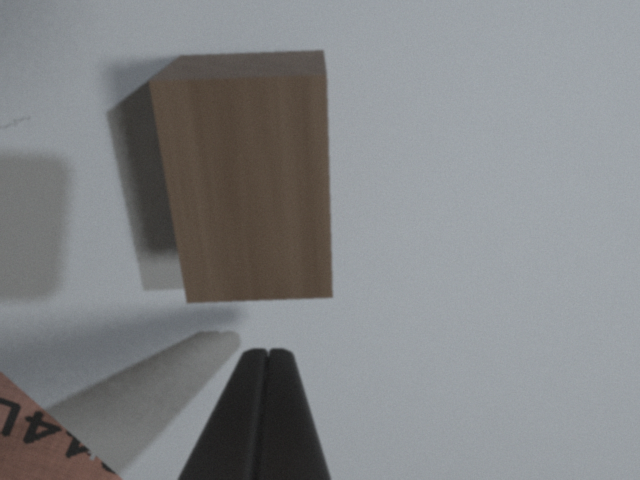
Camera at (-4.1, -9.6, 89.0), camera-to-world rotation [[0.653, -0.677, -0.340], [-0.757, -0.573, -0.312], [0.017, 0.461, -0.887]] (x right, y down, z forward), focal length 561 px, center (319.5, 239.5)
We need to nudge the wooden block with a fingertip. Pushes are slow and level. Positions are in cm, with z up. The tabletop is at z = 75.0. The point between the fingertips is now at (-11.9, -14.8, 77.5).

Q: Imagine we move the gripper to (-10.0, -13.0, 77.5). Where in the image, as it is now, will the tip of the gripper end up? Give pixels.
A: (258, 265)

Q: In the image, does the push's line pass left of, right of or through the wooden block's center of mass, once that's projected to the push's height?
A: Through it

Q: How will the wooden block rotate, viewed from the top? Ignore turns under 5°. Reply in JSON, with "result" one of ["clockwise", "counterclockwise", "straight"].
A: {"result": "straight"}
